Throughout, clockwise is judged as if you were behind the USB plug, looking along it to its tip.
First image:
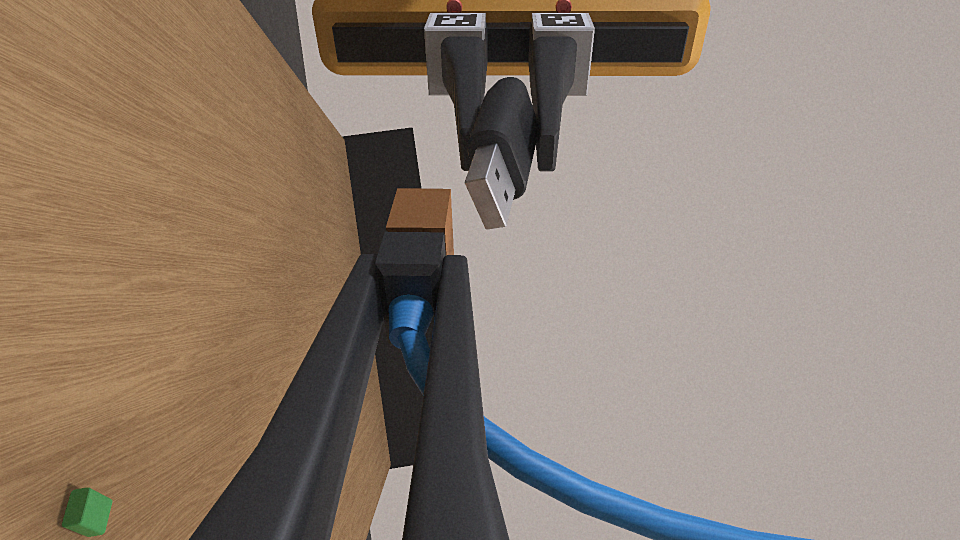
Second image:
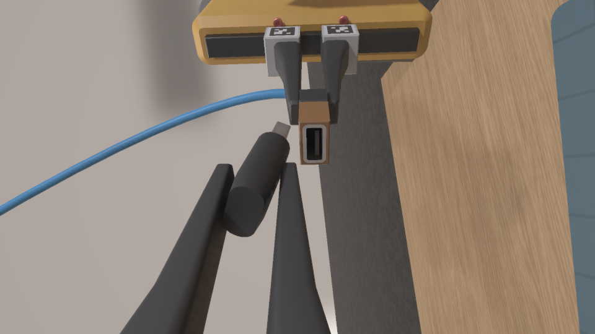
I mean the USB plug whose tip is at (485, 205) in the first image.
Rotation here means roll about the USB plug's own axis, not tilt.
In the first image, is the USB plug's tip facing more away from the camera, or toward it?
toward
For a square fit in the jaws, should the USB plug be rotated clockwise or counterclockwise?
counterclockwise
